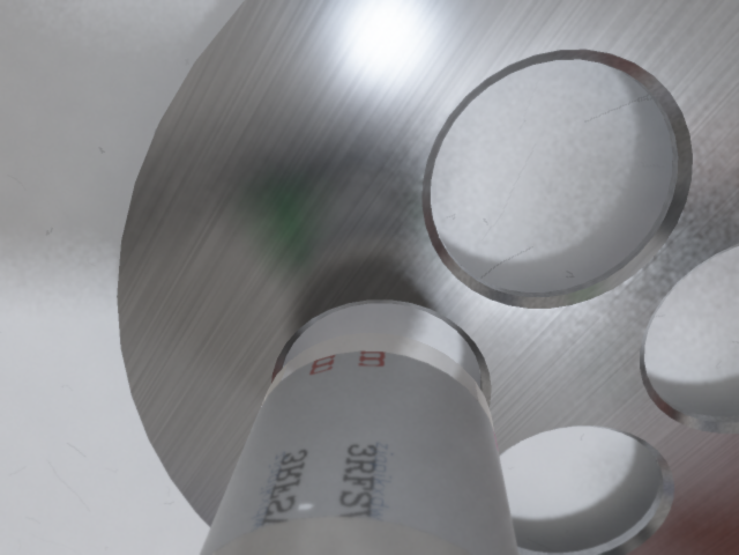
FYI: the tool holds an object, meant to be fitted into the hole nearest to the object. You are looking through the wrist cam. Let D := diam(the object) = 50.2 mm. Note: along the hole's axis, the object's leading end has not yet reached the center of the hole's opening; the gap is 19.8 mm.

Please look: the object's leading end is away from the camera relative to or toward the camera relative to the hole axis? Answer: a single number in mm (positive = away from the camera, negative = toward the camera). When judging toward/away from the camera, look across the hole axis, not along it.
-6.9
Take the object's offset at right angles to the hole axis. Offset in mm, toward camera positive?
6.9 mm
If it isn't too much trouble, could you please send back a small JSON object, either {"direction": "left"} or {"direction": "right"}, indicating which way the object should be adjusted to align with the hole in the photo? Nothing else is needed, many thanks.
{"direction": "right"}
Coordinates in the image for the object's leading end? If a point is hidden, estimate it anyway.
(376, 427)
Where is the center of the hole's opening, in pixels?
(380, 396)
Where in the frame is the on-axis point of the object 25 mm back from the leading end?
(366, 519)
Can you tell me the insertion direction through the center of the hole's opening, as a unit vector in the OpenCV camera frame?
[0.02, -0.43, 0.90]
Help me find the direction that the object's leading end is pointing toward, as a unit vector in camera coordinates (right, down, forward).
[0.08, -0.41, 0.91]
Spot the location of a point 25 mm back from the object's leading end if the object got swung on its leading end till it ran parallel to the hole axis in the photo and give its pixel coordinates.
(374, 522)
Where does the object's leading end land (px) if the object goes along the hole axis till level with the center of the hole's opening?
(376, 374)
